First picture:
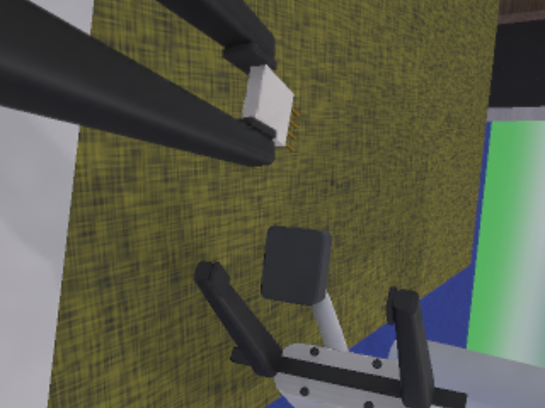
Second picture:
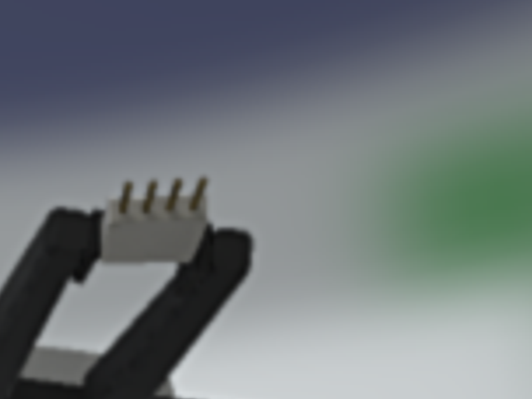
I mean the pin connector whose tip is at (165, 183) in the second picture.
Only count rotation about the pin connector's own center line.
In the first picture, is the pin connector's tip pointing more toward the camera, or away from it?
Away
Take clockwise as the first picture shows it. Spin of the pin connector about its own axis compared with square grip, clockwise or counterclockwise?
Clockwise
